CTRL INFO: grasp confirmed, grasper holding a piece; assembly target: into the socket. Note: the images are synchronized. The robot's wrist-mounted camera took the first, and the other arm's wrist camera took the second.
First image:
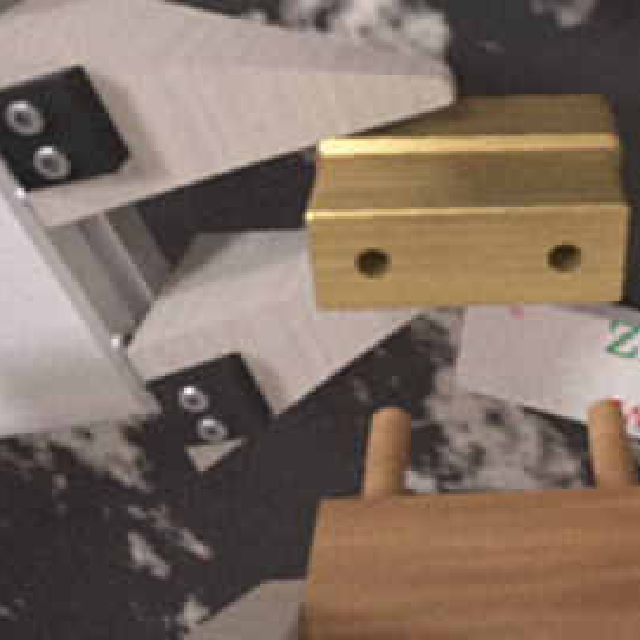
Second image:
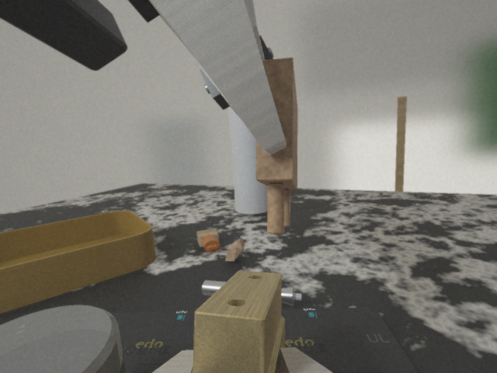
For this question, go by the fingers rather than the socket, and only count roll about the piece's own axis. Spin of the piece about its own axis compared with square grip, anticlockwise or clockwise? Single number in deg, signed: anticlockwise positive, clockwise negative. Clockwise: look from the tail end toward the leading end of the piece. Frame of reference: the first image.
0
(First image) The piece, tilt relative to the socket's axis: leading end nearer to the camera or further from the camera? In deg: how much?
0°
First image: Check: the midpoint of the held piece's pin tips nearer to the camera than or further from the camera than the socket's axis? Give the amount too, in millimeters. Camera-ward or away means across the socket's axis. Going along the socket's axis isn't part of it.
10 mm further
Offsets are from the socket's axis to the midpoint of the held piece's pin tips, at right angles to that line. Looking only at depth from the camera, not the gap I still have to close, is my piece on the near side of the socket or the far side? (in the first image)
It's on the far side.
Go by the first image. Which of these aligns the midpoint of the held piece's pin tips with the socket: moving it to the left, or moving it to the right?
Left
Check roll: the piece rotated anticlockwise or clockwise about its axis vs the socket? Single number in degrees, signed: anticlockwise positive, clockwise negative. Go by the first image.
0
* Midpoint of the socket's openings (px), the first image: [469, 260]
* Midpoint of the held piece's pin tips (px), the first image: [498, 413]
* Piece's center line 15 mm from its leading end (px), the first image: [501, 515]
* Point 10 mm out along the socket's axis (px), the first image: [469, 307]
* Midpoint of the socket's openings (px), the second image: [247, 288]
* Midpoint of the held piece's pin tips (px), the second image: [280, 229]
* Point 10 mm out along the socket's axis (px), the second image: [248, 257]
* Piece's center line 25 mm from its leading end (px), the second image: [280, 158]
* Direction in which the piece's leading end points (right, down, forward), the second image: [-0.02, 1.00, -0.07]
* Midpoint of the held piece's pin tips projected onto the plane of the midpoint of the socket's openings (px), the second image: [279, 287]
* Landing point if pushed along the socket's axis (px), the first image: [495, 312]
